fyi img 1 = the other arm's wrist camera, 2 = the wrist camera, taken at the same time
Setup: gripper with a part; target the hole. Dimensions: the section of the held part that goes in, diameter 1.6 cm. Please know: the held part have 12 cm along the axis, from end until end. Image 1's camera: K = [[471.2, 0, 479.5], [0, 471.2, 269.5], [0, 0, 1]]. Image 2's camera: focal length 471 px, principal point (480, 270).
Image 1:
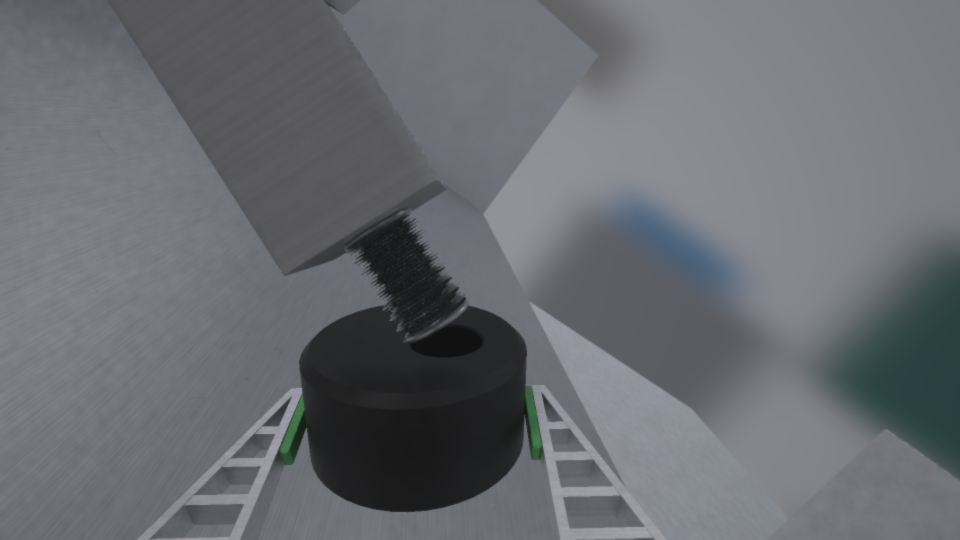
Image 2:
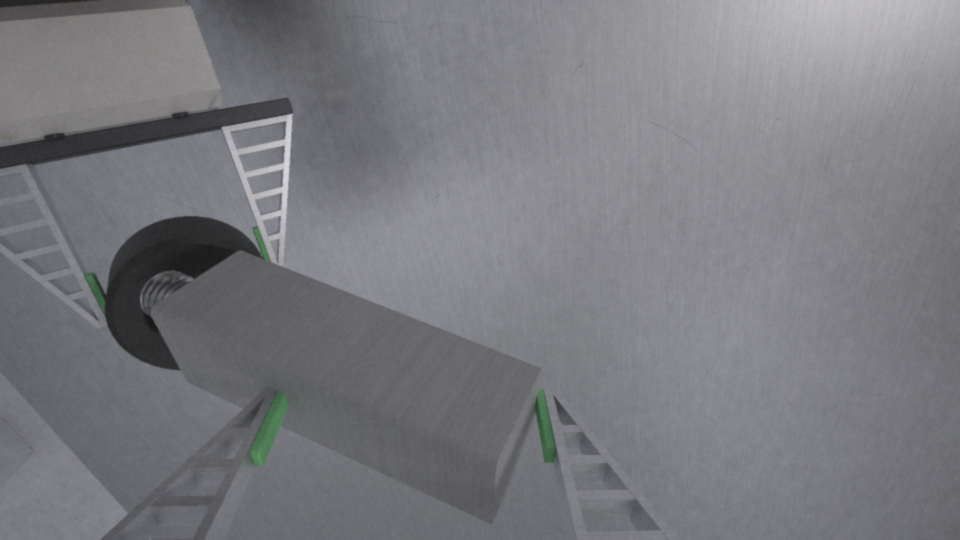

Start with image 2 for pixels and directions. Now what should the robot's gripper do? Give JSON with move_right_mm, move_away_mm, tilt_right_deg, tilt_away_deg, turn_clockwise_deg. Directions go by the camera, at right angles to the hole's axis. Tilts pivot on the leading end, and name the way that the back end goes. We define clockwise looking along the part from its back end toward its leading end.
{"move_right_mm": 2.4, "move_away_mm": 12.0, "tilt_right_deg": -33, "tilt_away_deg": -1, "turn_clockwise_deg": 0}
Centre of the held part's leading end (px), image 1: (438, 323)
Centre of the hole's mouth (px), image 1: (446, 339)
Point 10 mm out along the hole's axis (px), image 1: (445, 299)
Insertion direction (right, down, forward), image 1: [0.00, 0.96, 0.30]
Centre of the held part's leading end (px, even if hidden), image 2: (164, 293)
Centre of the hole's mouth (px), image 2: (174, 313)
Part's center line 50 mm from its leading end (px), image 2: (286, 346)
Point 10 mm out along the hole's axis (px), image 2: (176, 327)
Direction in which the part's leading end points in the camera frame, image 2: [-0.90, -0.28, 0.32]
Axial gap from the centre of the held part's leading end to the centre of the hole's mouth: 9.5 mm
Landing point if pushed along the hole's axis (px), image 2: (163, 282)
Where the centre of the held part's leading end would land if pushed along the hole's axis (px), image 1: (439, 365)
